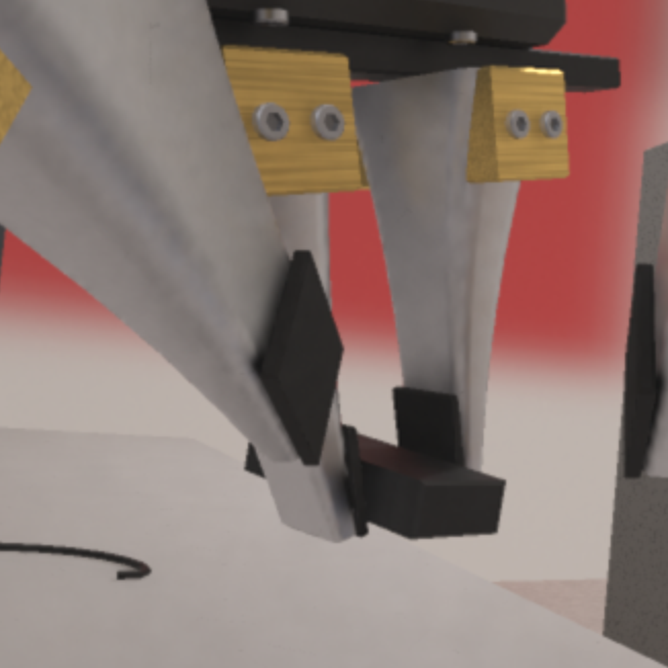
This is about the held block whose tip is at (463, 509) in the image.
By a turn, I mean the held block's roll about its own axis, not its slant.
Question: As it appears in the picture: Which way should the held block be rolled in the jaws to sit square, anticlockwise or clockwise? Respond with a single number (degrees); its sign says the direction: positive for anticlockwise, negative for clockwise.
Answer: 17

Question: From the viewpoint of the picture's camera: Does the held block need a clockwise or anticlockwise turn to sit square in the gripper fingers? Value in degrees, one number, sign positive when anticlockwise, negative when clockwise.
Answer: 17

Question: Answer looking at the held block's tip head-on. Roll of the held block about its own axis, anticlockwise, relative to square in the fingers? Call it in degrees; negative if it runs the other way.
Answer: -17

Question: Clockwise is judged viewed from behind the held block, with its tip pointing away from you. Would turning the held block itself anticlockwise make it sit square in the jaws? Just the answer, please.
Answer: No
